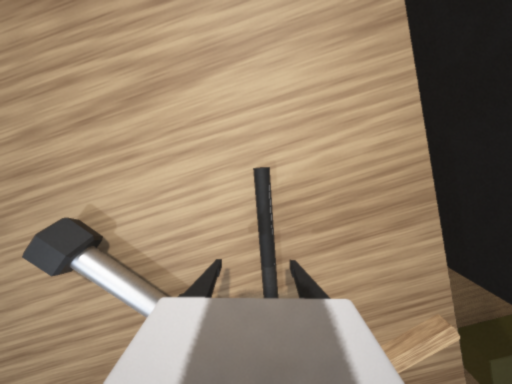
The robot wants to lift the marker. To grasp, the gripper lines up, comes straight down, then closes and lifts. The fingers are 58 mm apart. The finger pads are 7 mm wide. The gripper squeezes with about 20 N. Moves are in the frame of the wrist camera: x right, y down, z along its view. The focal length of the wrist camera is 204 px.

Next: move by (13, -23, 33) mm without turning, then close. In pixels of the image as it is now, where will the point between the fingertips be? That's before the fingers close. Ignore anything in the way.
(268, 229)

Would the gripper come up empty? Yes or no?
No

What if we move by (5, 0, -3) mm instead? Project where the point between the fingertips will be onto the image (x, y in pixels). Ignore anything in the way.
(261, 264)

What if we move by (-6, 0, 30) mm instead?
(249, 252)

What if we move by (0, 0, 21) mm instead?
(256, 255)

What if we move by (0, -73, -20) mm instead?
(255, 176)

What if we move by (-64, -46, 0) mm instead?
(181, 210)

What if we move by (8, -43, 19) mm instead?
(264, 211)

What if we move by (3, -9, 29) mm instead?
(258, 244)

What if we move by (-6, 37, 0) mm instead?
(248, 306)
